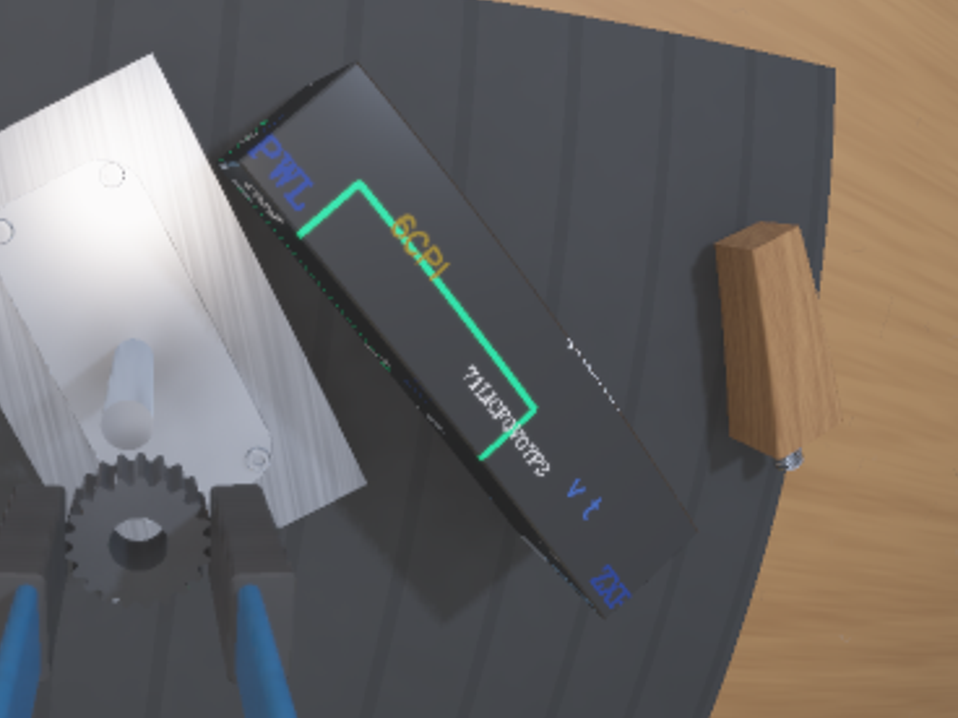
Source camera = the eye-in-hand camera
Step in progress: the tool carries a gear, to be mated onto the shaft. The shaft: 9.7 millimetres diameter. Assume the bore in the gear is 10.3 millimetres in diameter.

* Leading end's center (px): (138, 516)
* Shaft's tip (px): (127, 425)
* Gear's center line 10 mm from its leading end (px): (138, 537)
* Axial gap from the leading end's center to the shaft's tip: 0 mm
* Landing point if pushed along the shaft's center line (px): (138, 515)
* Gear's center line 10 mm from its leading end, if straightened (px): (137, 537)
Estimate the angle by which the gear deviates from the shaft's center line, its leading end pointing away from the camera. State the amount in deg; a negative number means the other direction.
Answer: 1
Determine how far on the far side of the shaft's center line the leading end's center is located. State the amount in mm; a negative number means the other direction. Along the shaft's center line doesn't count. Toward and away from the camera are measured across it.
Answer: 18
